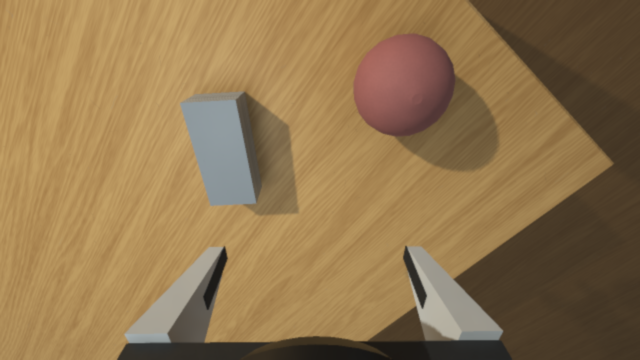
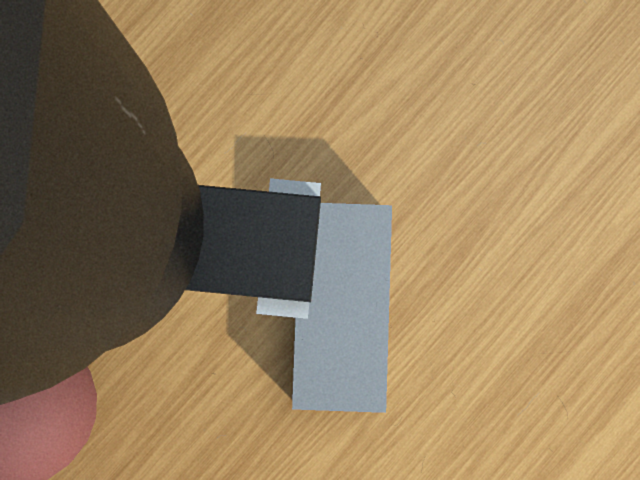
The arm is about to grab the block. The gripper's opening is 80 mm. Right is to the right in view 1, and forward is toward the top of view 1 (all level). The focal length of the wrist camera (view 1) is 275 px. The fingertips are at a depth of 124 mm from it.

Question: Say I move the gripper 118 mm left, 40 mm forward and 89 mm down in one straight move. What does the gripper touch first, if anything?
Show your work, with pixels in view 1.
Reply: Path of the gripper's tip: (315, 252) to (135, 111)
Height above the table: 100 mm to 11 mm
After 131 mm, a finger hits the block at (217, 121).
Answer: The block
